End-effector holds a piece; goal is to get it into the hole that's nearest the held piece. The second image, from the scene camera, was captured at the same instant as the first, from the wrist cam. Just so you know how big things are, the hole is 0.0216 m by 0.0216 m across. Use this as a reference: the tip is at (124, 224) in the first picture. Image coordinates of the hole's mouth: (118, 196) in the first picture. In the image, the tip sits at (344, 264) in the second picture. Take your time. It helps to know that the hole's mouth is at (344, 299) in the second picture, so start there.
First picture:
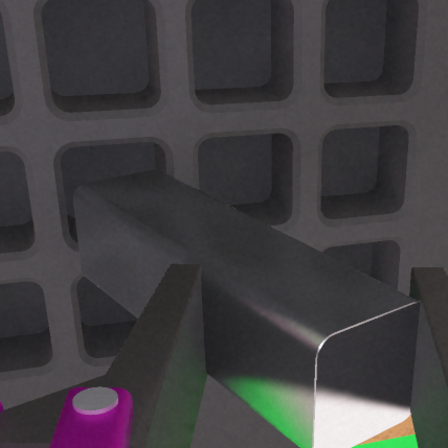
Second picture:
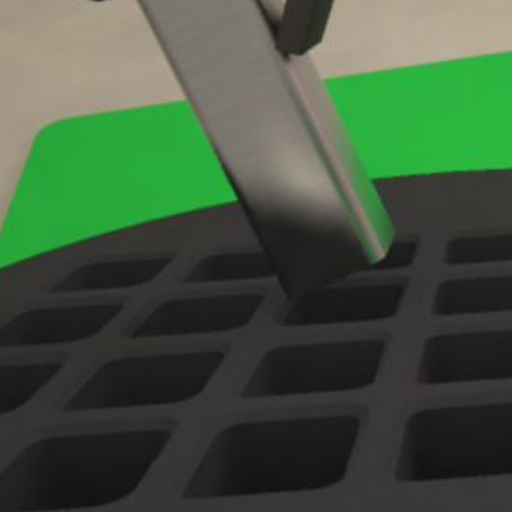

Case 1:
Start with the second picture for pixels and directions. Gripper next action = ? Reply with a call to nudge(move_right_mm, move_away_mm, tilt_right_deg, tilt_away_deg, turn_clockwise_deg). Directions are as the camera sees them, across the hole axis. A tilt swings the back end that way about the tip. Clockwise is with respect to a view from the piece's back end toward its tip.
nudge(-0.6, -4.3, 20, -6, 0)
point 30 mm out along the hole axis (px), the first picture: (136, 247)
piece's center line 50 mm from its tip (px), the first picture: (266, 315)
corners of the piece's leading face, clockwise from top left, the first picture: (70, 185), (165, 167), (170, 258), (82, 282)
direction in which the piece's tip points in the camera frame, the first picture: [-0.63, -0.38, 0.68]
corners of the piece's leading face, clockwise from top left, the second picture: (308, 269), (397, 229), (384, 259), (285, 303)
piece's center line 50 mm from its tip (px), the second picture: (233, 41)
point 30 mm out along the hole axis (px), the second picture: (330, 153)
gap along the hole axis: 5.7 mm
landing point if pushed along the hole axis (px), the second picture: (346, 291)
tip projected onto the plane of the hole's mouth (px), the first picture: (121, 215)
